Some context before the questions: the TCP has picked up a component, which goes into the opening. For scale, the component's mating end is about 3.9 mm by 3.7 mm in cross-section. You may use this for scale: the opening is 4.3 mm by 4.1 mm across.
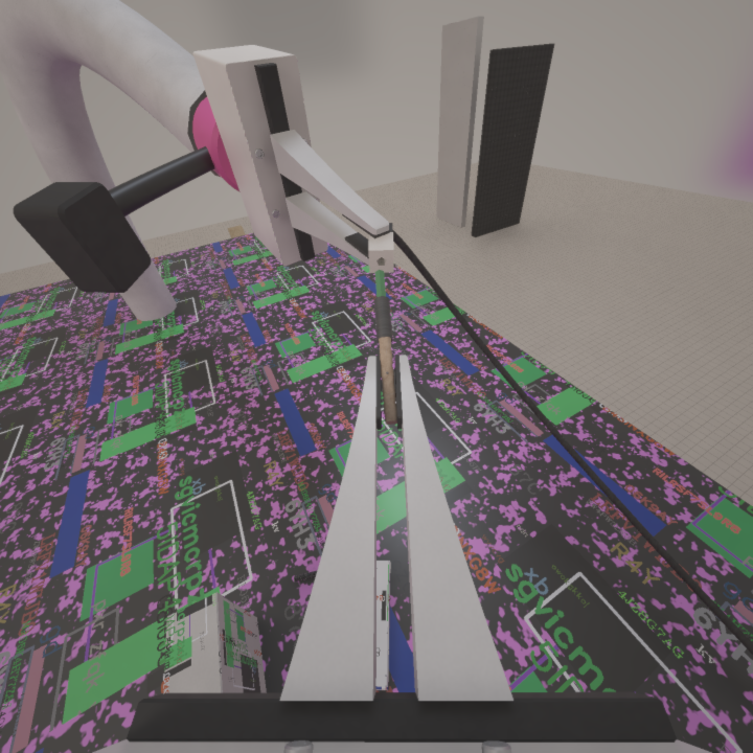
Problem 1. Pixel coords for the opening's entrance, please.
(381, 261)
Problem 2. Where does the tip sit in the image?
(379, 272)
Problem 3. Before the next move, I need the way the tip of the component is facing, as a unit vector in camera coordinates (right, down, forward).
[-0.07, -0.94, 0.33]
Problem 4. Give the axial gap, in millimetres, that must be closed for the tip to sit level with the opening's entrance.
5.0 mm
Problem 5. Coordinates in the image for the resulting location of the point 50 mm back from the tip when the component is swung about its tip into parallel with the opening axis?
(379, 358)
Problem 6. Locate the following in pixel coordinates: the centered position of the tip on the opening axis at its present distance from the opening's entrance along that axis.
(381, 268)
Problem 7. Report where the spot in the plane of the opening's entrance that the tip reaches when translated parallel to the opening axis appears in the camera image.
(379, 265)
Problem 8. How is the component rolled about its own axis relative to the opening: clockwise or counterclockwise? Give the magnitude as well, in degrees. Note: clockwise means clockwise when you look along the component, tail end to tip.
Hard to tell from this view: probably between 17° clockwise and 14° counterclockwise. I'd look again from closer, or from another side.
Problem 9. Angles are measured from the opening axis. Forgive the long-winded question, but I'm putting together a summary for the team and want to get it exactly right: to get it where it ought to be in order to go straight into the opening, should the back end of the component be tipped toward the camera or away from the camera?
Toward
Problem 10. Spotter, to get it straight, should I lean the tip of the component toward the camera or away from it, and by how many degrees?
Away from the camera, 20°
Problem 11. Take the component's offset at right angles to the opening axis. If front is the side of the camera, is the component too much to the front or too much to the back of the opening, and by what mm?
Too much to the back, 1.9 mm.
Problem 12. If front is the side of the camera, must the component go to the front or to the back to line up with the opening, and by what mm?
To the front, 1.9 mm.
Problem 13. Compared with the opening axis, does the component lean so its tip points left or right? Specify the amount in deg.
Left, 4°
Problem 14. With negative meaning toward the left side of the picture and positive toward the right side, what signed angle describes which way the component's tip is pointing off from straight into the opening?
-4°
